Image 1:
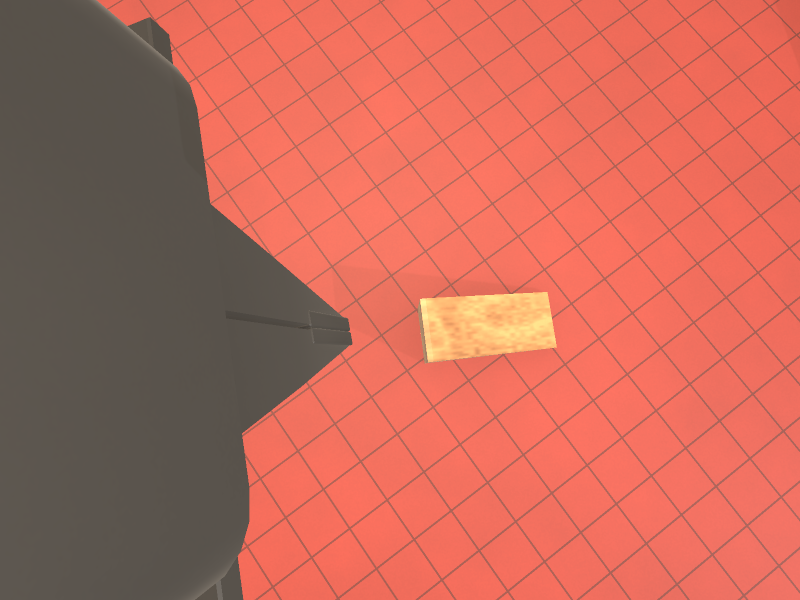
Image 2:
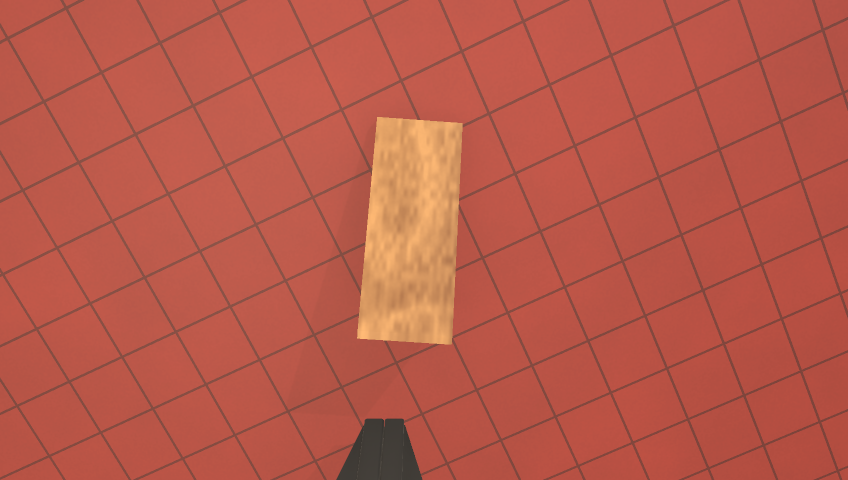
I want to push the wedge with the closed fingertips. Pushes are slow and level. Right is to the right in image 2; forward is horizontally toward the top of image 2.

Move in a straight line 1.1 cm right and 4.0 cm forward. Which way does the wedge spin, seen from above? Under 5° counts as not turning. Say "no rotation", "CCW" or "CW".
CCW

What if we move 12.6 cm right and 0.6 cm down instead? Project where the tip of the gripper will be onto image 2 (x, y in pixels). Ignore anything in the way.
(818, 417)

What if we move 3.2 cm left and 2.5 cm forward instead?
(265, 342)
